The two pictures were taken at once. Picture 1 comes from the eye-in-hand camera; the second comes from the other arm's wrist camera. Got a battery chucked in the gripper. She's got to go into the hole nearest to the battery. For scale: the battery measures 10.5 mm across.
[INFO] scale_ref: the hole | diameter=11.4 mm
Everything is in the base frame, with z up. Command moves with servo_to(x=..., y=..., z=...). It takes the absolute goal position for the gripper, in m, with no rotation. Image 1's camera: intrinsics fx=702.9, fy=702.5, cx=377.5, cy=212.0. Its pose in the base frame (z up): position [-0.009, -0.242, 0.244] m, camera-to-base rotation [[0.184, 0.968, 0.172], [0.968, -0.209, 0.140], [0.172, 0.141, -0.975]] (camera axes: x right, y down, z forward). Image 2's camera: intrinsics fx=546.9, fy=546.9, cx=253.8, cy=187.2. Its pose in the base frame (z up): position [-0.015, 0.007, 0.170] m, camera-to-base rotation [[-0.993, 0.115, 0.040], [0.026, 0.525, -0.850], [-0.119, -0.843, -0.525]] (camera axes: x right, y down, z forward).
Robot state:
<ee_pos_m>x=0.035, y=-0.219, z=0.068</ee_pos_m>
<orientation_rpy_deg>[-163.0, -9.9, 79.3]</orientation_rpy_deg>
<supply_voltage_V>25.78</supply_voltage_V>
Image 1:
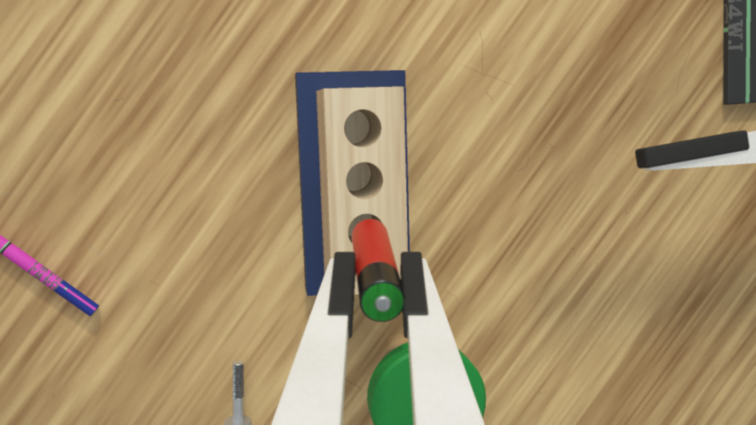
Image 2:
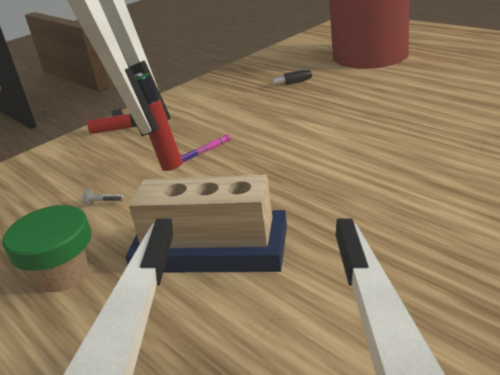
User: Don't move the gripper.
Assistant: servo_to(x=0.035, y=-0.219, z=0.068)

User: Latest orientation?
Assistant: [-163.0, -9.9, 79.3]

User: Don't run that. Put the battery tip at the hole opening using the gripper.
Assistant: servo_to(x=0.036, y=-0.218, z=0.056)
